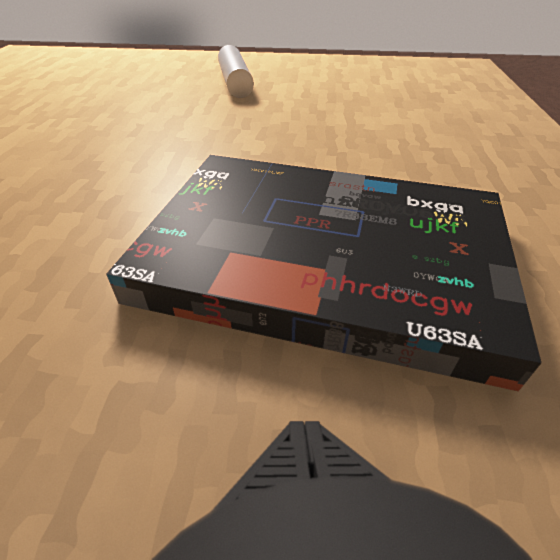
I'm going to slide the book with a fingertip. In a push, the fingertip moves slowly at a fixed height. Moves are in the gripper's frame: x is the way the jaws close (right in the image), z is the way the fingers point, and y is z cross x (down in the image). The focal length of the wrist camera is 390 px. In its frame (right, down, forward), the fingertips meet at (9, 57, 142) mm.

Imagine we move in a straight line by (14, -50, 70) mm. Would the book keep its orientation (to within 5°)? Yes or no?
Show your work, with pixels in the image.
The push goes from (304, 436) to (320, 274).
In the image, it goes mostly up.
The center of mass is at (325, 243). Projected to the push's height, it's at (324, 249).
The push's line passes through the center of mass.
Pushing up, through the center of mass, slides it with almost no turn.
Answer: Yes

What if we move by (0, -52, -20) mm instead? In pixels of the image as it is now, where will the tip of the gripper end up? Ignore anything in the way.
(309, 309)
